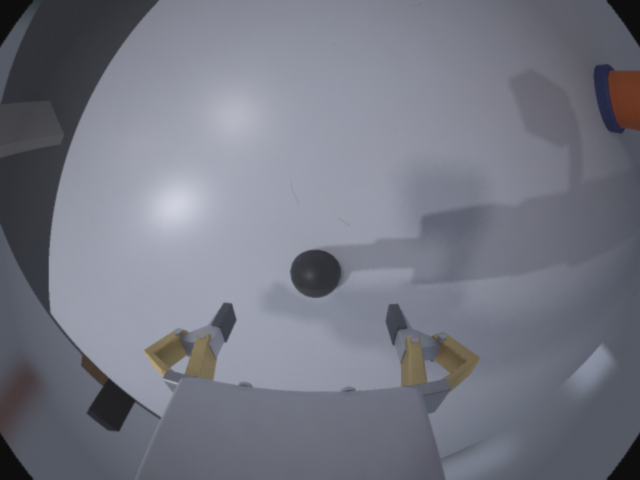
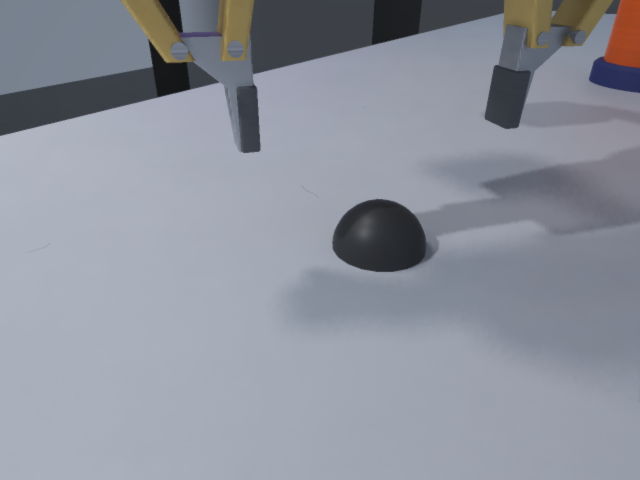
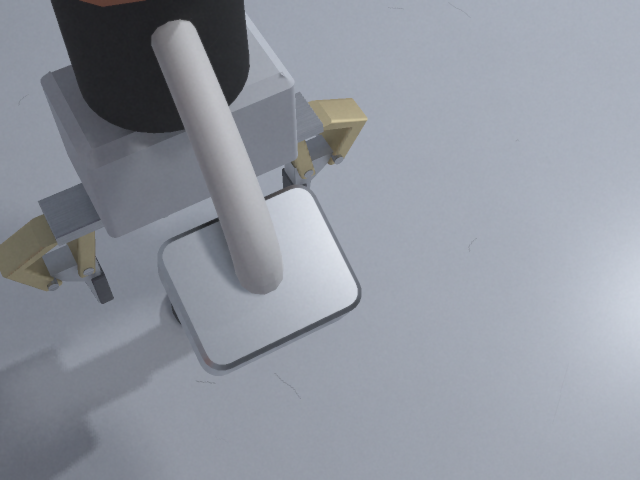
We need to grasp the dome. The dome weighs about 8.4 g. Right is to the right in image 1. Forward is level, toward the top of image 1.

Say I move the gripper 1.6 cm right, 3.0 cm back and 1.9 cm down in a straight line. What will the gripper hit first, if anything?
Nothing
